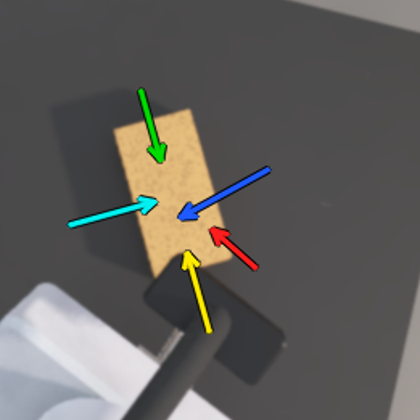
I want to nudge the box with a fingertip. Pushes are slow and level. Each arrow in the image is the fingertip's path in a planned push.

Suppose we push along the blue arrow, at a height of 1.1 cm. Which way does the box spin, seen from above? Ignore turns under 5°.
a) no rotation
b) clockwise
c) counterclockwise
b
